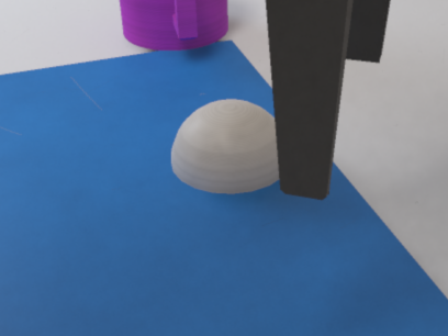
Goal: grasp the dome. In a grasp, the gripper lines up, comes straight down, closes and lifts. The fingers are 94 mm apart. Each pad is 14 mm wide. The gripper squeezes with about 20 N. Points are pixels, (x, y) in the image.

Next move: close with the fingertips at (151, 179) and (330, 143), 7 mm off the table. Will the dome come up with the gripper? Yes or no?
Yes
